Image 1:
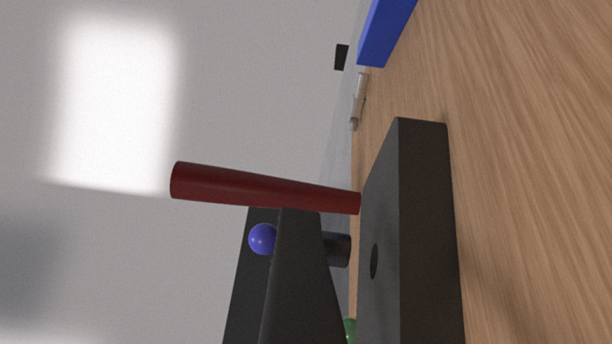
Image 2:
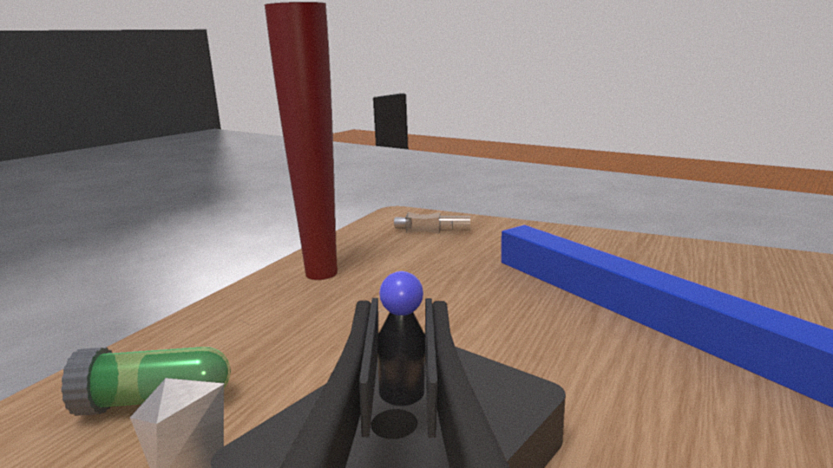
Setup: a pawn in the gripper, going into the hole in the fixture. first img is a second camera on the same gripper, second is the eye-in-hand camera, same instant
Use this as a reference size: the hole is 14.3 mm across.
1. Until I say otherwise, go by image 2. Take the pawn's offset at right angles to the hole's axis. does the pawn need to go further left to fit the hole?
yes
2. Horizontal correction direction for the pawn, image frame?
left
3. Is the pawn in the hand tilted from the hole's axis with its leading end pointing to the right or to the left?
left
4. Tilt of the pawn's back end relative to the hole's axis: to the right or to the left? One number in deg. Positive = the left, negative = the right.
-2
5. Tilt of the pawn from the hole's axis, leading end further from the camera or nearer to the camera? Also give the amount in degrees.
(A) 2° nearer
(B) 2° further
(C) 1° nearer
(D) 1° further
B
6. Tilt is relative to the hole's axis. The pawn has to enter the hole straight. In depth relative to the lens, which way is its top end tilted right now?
Toward the lens
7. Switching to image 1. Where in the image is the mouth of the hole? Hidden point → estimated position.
(373, 261)
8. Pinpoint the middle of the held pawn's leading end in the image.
(347, 251)
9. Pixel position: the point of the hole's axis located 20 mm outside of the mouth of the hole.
(323, 254)
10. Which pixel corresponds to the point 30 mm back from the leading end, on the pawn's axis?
(271, 239)
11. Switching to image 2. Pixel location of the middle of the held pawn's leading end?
(401, 392)
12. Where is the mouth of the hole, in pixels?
(394, 423)
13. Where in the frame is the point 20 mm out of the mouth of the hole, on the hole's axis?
(390, 366)
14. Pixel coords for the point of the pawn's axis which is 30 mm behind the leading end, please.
(401, 302)
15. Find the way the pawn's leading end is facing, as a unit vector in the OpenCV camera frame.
[-0.01, 0.94, 0.35]
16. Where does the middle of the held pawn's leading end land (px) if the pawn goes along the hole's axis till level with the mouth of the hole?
(403, 422)
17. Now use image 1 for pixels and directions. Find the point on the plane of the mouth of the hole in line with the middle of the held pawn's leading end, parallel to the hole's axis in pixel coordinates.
(375, 254)
